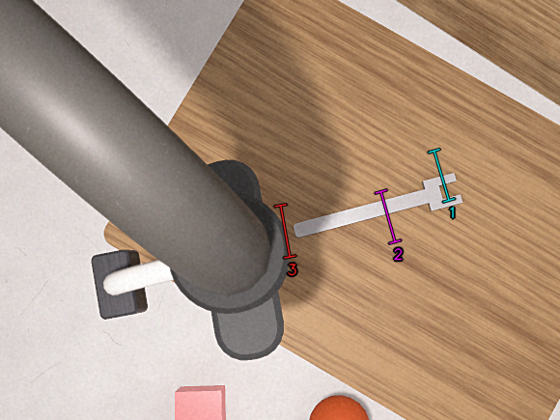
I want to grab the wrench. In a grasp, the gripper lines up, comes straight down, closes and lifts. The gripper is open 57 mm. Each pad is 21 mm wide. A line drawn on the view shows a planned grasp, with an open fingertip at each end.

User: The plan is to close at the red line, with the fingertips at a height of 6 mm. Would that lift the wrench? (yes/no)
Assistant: no
